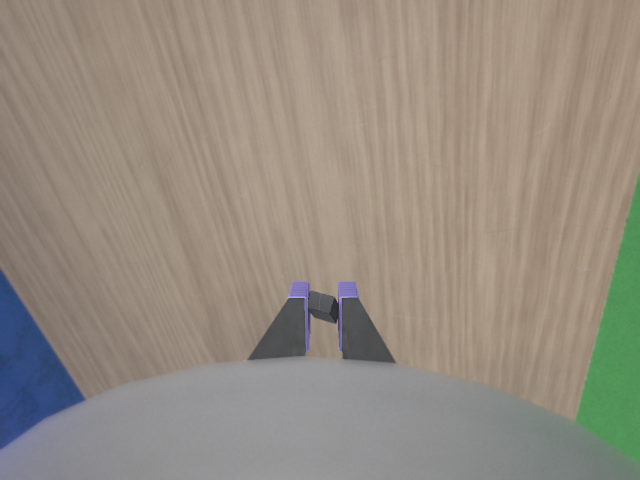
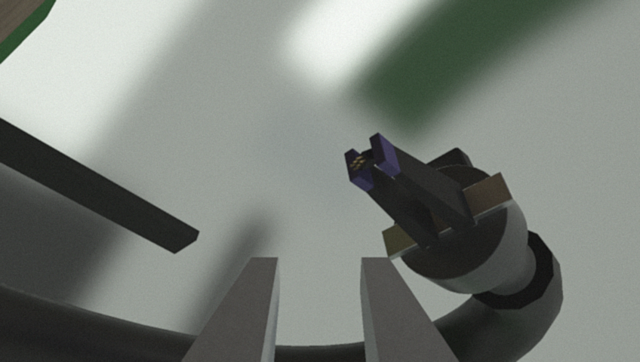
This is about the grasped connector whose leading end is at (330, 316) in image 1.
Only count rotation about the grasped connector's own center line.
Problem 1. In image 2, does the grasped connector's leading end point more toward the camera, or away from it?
toward
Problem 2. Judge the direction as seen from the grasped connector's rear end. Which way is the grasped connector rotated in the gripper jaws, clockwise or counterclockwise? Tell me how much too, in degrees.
clockwise, 18 degrees
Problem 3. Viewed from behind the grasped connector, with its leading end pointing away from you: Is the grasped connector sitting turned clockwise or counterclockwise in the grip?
clockwise
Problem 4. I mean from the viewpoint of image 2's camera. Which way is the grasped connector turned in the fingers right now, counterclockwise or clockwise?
counterclockwise
